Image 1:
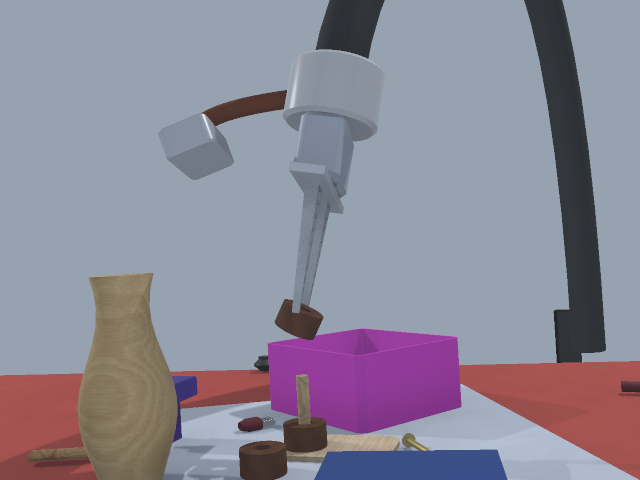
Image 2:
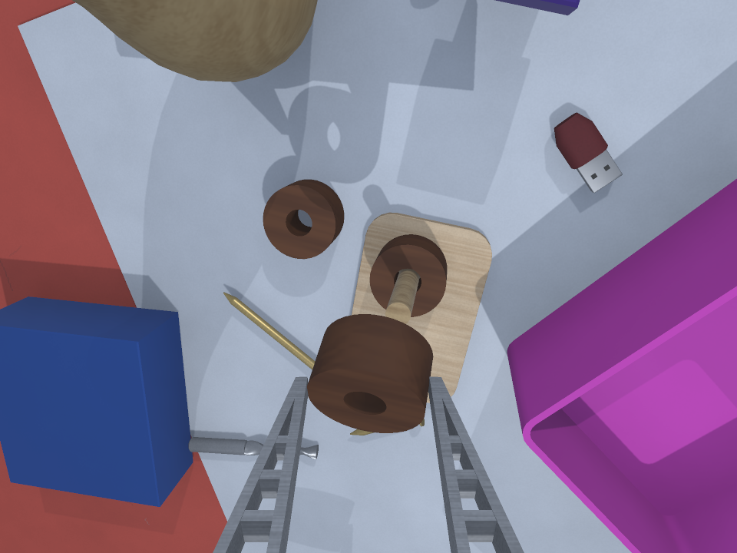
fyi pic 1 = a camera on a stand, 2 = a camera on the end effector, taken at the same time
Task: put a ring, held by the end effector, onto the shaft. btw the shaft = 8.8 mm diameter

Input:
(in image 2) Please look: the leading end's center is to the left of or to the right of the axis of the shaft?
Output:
Left

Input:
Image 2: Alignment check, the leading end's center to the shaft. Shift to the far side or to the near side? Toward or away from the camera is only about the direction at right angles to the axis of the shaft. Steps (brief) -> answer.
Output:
Image 2: leading end at x=377, y=349, shaft at x=398, y=314
Image 1: leading end at x=294, y=330, shaft at x=302, y=375
Let g be the gap along the axis, d the offset away from image 2's camera, and s the offset to the right in image 2
s ≈ -2.8 mm
In image 2 it looks 10.9 mm out along the axis: 0.41 g + 0.91 d + 0.02 s = 10.9
In image 1 it looks 32.3 mm out along the axis: 0.98 g - 0.07 d + 0.17 s = 32.3
Solving: g = 33.2 mm, d = -2.9 mm
Answer: Far side

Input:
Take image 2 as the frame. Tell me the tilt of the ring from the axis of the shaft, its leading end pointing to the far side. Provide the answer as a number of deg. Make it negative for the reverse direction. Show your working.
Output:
If it were straight, the ring would be seen about 28° from end-on
It's seen about 56° from end-on
Its rear end leans 56 - 28 = 28° to the far side, so its leading end points to the near side
Answer: -28
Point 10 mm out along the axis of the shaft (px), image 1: x=301, y=361
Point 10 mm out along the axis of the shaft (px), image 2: x=394, y=326
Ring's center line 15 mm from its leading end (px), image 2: x=366, y=396
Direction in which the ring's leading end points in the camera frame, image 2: [0.21, -0.72, 0.67]
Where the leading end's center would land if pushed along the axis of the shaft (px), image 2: x=392, y=304
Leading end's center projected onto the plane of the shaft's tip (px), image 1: x=296, y=376

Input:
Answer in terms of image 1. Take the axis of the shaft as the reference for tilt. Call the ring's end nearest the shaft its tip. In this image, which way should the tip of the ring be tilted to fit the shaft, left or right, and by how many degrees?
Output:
Right, 26 degrees
